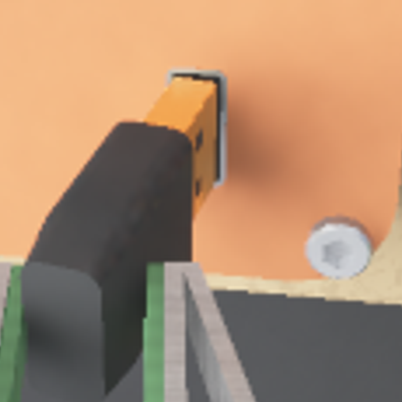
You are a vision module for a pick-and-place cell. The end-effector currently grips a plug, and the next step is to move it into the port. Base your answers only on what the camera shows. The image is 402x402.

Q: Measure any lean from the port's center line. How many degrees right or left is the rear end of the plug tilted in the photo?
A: 11° left.
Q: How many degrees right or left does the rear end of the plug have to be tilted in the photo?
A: 11° right.
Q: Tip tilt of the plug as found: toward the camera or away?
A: As found, the tip is tilted 2° toward the camera.
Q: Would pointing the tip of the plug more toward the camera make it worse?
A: Yes
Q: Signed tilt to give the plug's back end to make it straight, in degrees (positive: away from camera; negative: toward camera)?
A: -2°
